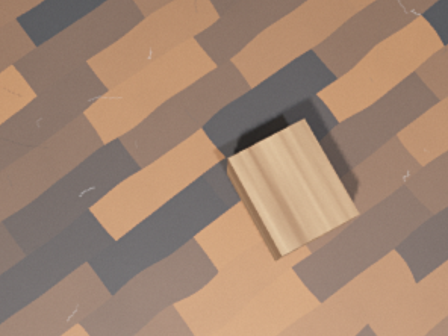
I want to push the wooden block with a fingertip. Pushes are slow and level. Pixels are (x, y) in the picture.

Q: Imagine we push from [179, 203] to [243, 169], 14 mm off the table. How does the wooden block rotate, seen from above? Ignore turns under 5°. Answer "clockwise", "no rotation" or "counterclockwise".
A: clockwise
